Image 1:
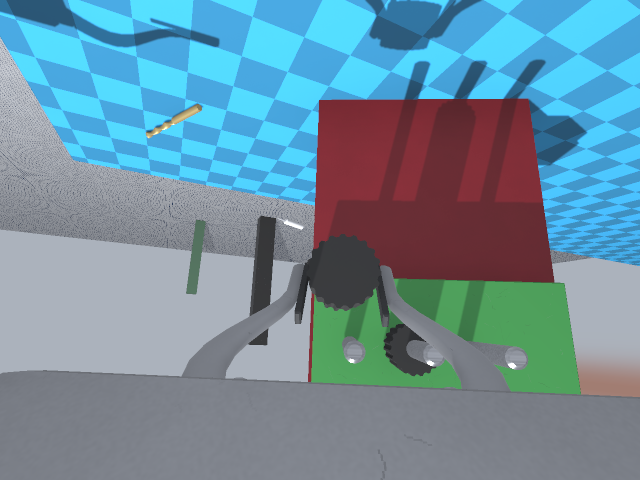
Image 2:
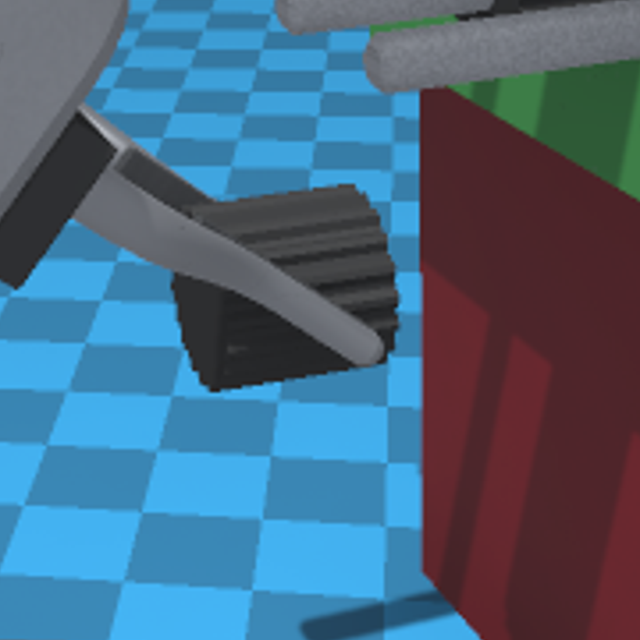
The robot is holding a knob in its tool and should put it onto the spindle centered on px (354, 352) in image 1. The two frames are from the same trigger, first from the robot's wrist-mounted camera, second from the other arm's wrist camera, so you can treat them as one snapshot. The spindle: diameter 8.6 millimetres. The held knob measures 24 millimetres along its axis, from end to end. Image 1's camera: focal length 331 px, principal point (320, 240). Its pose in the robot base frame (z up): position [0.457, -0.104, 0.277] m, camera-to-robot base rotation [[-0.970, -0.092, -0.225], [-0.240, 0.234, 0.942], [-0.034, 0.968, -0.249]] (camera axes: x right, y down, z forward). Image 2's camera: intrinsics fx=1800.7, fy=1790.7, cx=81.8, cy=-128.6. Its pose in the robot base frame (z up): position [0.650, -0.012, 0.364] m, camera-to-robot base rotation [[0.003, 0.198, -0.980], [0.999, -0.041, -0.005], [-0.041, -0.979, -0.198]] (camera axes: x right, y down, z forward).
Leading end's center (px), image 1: (340, 279)
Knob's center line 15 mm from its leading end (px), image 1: (342, 274)
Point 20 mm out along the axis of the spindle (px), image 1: (357, 356)
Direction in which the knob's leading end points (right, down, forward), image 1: [0.01, 0.25, 0.97]
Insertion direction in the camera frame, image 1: [0.05, 0.25, 0.97]
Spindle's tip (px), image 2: (372, 64)
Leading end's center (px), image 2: (362, 273)
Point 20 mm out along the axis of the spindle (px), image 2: (238, 83)
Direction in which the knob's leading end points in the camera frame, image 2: [0.97, -0.09, 0.24]
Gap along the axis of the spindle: 4.8 mm
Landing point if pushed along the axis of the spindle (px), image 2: (394, 267)
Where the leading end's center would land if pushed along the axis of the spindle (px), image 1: (340, 281)
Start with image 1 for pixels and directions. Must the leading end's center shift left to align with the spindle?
No
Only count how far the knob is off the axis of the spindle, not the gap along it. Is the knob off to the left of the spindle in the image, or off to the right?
It's off to the left.
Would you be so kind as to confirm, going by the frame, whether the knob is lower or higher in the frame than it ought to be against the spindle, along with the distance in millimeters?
Higher, 27.9 mm
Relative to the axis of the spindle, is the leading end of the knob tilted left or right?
Left
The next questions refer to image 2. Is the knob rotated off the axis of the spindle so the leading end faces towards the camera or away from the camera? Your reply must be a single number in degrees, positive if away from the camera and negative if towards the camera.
-2
